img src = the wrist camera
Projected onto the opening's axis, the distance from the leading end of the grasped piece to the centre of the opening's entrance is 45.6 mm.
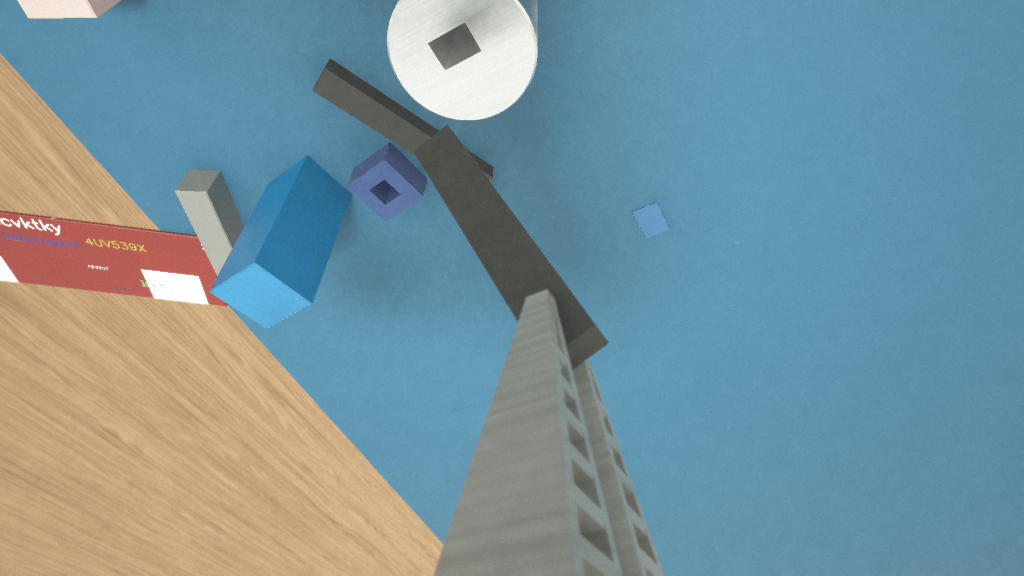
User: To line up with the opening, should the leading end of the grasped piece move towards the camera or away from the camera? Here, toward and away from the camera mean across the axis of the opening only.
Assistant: towards
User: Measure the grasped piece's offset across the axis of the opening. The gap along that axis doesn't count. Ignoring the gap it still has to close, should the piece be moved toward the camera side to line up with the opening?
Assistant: Yes
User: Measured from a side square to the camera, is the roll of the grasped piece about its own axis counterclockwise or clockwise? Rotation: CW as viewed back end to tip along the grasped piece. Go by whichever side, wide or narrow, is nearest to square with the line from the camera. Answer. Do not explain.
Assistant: counterclockwise
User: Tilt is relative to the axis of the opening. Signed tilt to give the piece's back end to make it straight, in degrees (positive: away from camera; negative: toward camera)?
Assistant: +9°
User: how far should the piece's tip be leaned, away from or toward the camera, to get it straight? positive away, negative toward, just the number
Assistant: -9°
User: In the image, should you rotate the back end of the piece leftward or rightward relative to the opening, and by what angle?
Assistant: Leftward, 25°
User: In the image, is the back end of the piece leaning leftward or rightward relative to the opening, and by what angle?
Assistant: Rightward, 25°
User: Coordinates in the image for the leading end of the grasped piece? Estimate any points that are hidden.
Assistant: [437, 147]
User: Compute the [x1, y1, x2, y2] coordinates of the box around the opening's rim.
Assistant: [427, 22, 481, 70]
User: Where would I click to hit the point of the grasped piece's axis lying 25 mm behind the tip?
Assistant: [464, 186]
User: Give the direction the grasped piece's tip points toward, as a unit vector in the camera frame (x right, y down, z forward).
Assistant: [-0.41, -0.65, 0.64]
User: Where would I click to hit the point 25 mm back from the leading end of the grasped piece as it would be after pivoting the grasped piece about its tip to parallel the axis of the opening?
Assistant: [427, 192]
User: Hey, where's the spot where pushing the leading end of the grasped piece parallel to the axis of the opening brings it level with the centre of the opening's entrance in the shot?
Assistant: [452, 82]
